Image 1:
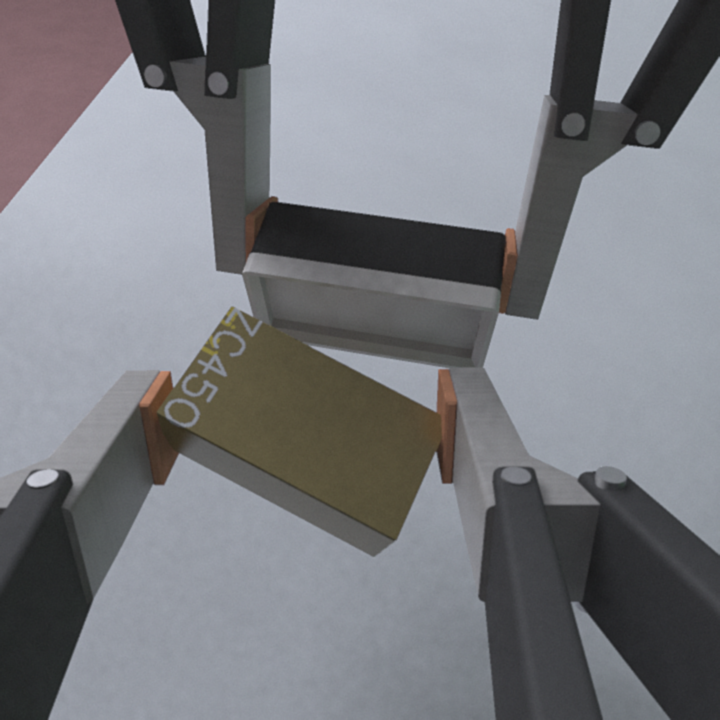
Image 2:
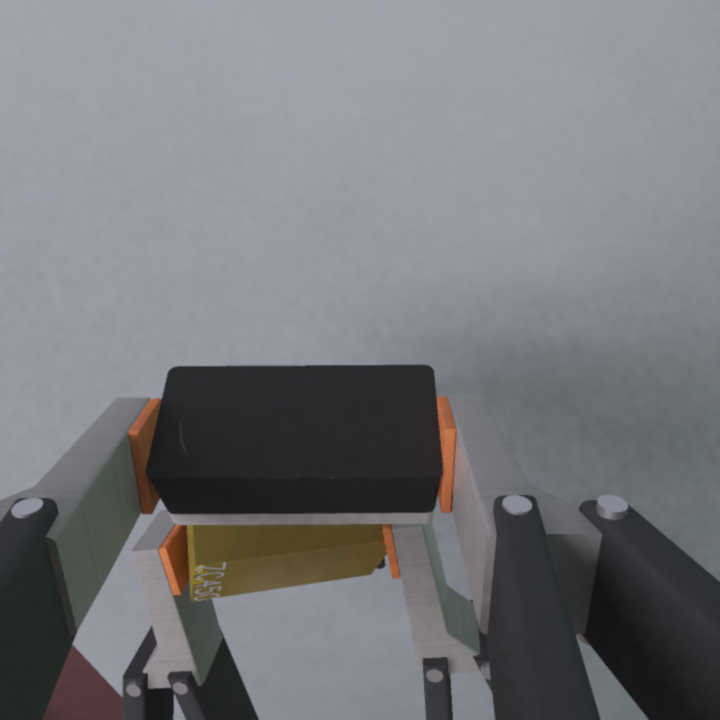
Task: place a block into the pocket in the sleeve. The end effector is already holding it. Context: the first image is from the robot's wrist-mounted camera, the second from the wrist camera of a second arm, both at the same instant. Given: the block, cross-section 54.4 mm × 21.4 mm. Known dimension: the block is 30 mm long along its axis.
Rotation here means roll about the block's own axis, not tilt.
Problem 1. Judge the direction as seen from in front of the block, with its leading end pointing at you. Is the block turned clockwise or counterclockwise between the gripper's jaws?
Counterclockwise
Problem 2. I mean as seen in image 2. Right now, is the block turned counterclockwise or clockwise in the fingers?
Counterclockwise
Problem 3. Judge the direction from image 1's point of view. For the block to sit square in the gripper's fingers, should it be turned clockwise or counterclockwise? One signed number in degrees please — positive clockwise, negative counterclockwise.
-12.2
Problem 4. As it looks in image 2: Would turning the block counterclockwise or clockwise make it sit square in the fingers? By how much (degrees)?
12.2° clockwise
